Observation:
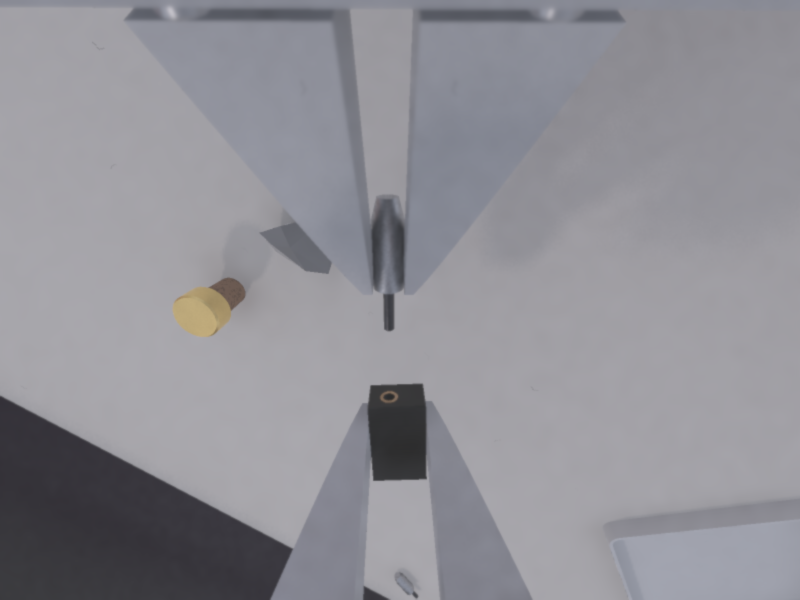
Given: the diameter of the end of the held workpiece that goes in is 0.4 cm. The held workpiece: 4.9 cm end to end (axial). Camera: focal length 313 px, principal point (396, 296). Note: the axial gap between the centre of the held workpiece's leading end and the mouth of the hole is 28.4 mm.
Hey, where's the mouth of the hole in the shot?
(389, 396)
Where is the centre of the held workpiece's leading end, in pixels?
(389, 329)
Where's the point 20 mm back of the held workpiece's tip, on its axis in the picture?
(388, 281)
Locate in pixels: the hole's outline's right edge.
(395, 396)
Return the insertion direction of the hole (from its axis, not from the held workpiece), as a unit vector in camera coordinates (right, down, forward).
[0.04, 0.94, 0.33]
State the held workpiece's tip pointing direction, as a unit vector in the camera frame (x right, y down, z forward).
[0.00, 0.88, 0.48]
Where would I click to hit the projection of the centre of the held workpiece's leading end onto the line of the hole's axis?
(385, 332)
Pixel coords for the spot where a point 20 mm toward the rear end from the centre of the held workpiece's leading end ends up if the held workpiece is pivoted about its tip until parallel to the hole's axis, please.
(386, 278)
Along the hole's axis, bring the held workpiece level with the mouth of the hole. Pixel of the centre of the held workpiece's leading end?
(392, 392)
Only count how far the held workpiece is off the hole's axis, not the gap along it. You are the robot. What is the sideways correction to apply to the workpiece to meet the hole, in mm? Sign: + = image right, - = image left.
-1.3 mm
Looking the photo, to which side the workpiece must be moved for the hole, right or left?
Left
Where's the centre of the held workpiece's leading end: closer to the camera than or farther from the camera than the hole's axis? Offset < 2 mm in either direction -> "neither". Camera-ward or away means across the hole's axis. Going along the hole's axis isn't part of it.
farther
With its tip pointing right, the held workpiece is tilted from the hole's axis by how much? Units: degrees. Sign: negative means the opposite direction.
-1.7
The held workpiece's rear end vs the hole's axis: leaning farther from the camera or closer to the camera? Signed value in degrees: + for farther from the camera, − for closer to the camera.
-9.1
